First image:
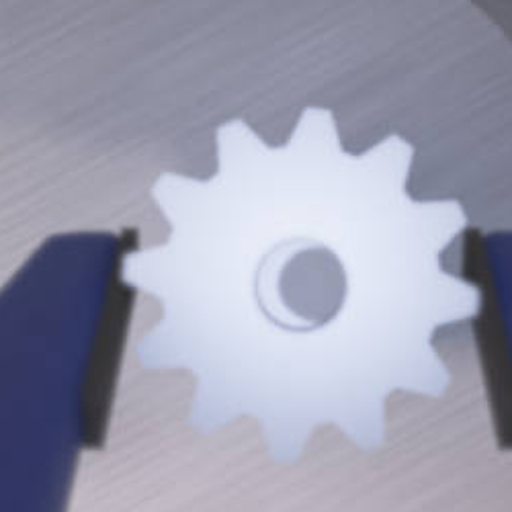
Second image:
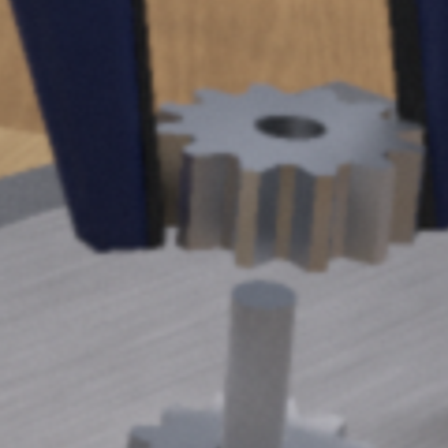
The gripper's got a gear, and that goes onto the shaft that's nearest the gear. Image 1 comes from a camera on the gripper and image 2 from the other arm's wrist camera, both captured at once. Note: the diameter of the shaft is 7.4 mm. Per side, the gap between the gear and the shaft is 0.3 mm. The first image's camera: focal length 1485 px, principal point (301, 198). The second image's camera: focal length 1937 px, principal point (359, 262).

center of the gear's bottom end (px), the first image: (301, 283)
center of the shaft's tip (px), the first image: (316, 284)
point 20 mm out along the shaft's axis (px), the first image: (320, 283)
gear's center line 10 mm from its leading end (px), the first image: (301, 284)
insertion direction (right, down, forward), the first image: [-0.01, 0.06, 1.00]
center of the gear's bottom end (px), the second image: (283, 219)
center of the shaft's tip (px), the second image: (263, 294)
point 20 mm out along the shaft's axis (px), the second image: (276, 127)
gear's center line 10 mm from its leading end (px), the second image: (290, 133)
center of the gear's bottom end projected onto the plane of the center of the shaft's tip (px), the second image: (277, 293)
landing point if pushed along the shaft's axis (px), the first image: (300, 283)

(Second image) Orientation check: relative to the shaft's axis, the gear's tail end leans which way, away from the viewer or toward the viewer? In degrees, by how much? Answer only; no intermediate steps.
1° away

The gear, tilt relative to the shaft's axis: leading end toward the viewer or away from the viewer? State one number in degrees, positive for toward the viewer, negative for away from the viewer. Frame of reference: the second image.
1
